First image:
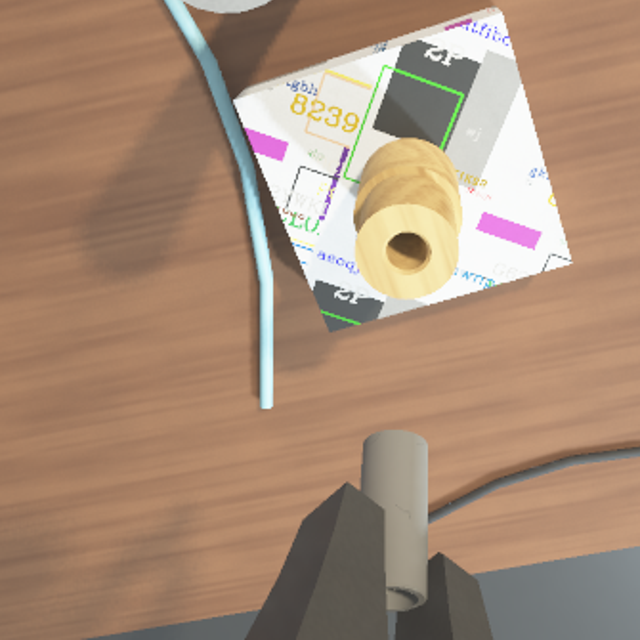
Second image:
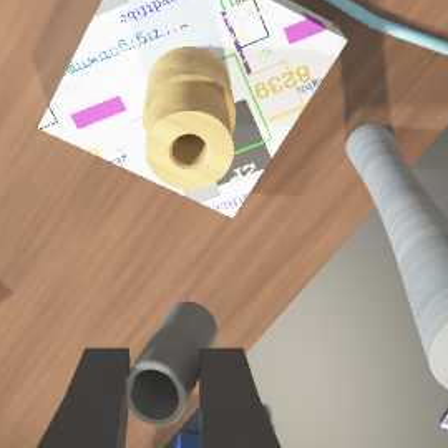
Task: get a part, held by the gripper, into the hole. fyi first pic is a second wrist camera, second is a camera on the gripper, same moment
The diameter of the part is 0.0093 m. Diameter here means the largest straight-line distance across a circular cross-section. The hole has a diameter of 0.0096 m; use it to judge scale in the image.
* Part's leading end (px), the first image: (395, 446)
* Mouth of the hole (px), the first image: (406, 252)
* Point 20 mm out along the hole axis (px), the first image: (405, 295)
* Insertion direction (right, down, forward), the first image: [0.00, -0.33, 0.94]
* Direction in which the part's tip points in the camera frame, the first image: [0.01, -0.67, 0.74]
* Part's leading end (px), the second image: (190, 328)
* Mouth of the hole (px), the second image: (189, 151)
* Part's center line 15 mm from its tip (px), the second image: (164, 375)
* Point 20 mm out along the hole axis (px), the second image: (189, 192)
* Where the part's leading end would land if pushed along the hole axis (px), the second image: (189, 148)
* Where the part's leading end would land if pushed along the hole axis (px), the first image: (403, 255)
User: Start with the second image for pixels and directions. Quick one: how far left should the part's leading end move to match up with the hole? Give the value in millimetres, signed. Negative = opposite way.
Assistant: 0.1
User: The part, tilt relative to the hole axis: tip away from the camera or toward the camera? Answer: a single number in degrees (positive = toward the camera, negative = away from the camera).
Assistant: -17
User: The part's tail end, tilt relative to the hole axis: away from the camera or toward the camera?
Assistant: Toward
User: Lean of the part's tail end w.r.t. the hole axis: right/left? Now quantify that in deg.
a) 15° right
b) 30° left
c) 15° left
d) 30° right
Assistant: c
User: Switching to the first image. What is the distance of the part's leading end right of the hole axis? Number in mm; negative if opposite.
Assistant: -0.6
